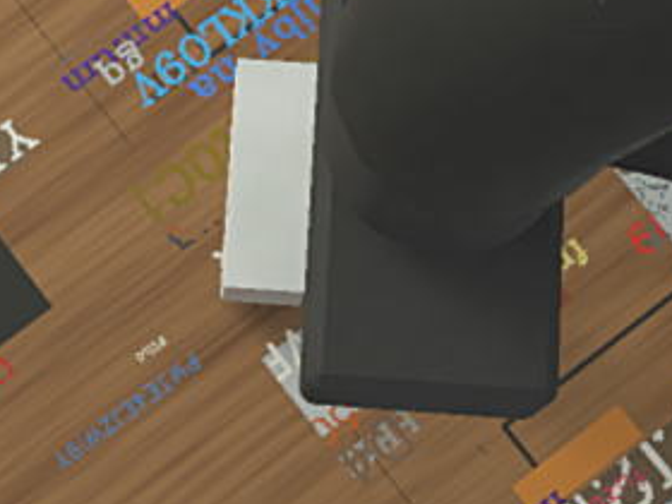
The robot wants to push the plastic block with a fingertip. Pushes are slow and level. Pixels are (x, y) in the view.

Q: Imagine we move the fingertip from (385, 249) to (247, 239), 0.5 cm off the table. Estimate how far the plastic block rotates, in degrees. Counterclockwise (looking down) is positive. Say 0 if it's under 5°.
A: -32
